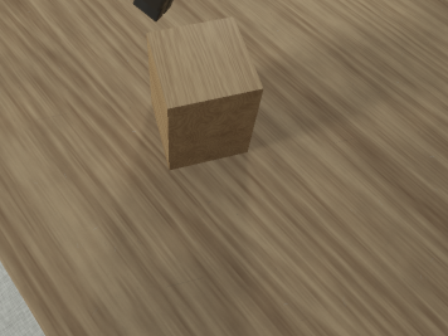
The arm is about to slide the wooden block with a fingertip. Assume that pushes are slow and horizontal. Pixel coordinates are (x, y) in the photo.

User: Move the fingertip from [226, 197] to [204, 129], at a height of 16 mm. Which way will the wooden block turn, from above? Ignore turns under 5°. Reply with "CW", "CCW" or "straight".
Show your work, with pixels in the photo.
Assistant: In the photo, it goes mostly up.
The center of mass is at [200, 96]. Projected to the push's height, it's at [198, 116].
The push's line passes through the center of mass.
Pushing up, through the center of mass, slides it with almost no turn.
Answer: straight
